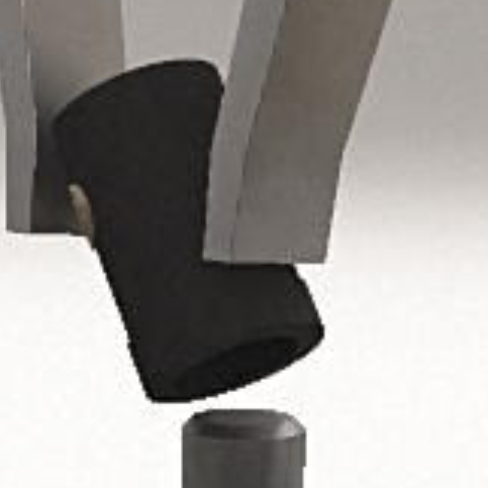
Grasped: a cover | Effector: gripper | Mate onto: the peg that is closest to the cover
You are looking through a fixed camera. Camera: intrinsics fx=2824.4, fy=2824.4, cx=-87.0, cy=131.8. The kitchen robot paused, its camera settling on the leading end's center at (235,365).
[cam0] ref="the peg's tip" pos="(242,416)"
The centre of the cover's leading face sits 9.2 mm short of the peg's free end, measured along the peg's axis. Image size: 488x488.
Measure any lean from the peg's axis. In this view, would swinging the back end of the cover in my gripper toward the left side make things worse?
Yes
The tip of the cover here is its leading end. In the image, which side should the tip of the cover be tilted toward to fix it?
Left
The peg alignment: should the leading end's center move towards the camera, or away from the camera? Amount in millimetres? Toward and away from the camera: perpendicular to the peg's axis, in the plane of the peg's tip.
Unclear from this view: somewhere between 5.0 mm towards and 8.0 mm away. I'd look again from closer, or from another side.
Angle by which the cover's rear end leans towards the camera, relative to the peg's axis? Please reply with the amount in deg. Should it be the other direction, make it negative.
-26
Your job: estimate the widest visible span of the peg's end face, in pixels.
101
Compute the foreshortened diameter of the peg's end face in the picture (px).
18
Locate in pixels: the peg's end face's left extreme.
(192,415)
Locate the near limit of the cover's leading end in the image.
(220,343)
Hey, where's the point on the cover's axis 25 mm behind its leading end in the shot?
(185,233)
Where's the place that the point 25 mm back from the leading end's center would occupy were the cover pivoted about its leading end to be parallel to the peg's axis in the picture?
(236,217)
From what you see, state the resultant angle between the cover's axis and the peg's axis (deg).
32
